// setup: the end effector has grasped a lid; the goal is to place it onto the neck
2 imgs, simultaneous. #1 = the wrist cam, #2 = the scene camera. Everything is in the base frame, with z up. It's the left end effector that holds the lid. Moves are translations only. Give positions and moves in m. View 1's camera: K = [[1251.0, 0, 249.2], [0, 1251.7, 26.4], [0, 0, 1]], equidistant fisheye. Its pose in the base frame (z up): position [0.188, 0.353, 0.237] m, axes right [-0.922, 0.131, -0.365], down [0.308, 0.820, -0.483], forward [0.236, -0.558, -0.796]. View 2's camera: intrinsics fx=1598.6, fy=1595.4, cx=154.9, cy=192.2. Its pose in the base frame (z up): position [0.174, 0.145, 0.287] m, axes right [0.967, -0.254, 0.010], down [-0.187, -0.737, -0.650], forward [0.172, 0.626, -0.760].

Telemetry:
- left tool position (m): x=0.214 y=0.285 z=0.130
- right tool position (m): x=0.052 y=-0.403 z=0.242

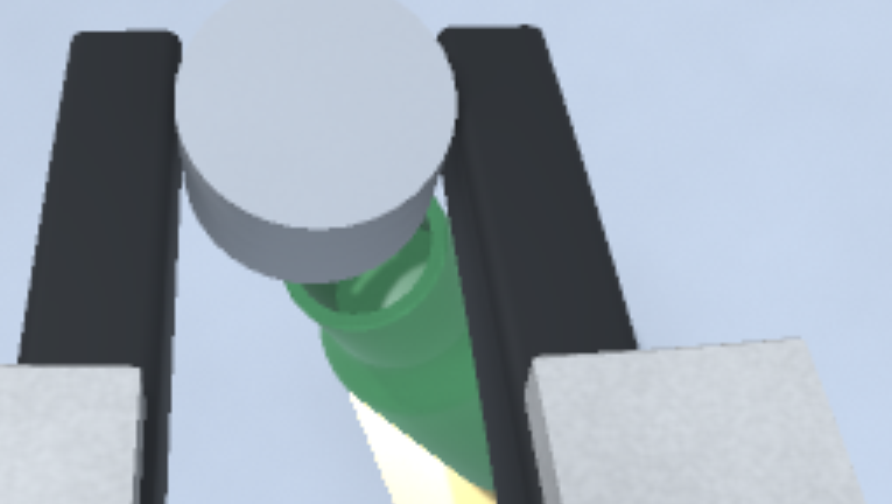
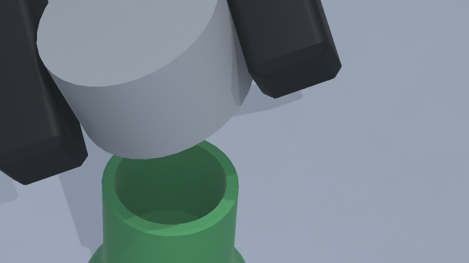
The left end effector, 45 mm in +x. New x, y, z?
x=0.259 y=0.285 z=0.130
